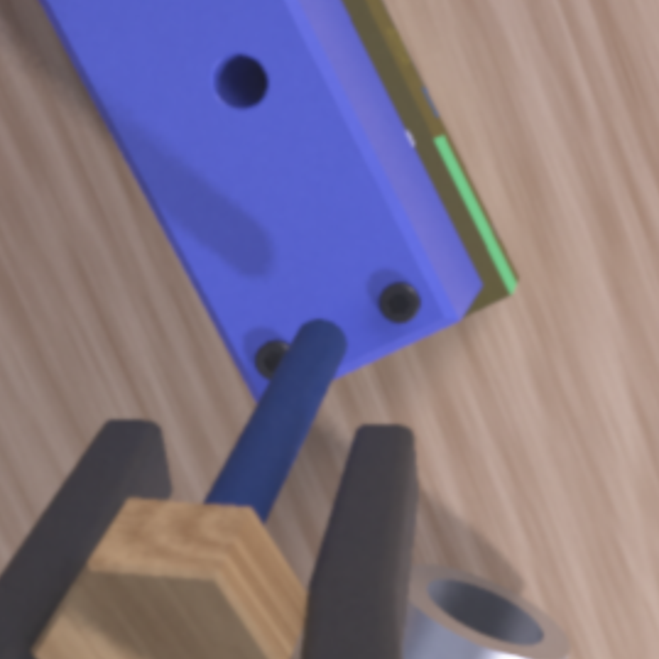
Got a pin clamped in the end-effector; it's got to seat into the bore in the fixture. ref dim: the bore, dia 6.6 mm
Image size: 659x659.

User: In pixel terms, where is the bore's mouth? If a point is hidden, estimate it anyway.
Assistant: [239, 81]

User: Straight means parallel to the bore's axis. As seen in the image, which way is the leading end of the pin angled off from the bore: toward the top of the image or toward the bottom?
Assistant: top

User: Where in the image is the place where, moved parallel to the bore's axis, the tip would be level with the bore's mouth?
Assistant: [333, 330]

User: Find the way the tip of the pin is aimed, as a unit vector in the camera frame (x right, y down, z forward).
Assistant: [-0.01, -0.42, 0.91]

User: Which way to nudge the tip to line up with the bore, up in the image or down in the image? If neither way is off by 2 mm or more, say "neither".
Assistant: up

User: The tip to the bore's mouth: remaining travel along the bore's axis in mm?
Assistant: Unclear from nearly end-on: about 0 to 13 mm. A look from the side would help.

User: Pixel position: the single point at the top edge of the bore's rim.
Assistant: [238, 54]

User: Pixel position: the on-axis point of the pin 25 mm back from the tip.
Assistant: [275, 433]

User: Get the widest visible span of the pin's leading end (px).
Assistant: 53

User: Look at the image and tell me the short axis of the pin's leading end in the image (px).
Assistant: 46

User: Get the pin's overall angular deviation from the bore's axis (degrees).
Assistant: 13
